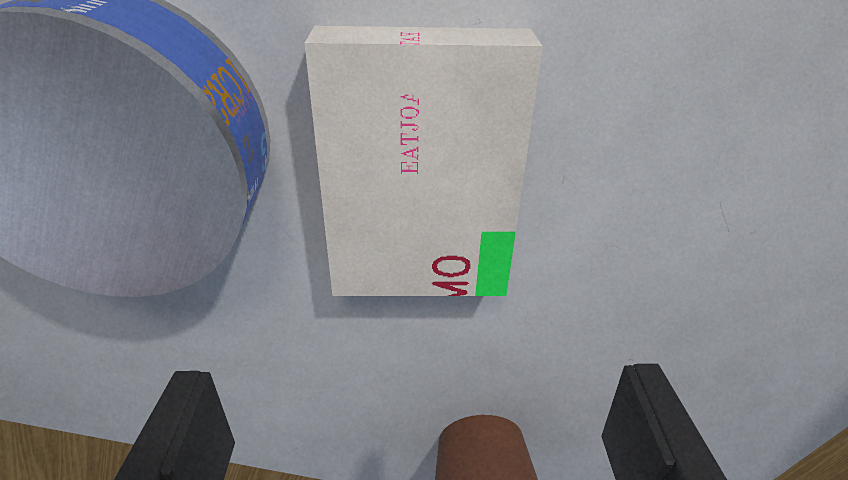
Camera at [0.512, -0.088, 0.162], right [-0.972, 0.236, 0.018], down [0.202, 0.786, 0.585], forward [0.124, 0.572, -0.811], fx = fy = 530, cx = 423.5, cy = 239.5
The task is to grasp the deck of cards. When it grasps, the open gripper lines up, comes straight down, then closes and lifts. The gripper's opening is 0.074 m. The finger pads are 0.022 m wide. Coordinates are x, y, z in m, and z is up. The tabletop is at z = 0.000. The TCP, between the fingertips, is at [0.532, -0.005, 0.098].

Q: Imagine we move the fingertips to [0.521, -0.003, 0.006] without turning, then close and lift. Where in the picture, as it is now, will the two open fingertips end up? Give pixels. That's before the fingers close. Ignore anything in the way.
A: [339, 172] and [562, 169]

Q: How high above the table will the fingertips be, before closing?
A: 0.006 m

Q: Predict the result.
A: A finger hits the deck of cards on the way in.

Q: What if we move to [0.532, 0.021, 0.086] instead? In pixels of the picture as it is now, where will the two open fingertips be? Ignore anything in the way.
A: [288, 432] and [599, 427]

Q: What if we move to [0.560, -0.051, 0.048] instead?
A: [79, 114] and [410, 111]

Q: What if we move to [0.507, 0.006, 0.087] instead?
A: [373, 373] and [717, 368]

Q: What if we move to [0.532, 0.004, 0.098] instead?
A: [243, 434] and [612, 428]

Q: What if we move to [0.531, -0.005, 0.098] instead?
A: [230, 407] and [618, 400]

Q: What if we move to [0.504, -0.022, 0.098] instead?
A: [336, 318] and [779, 312]
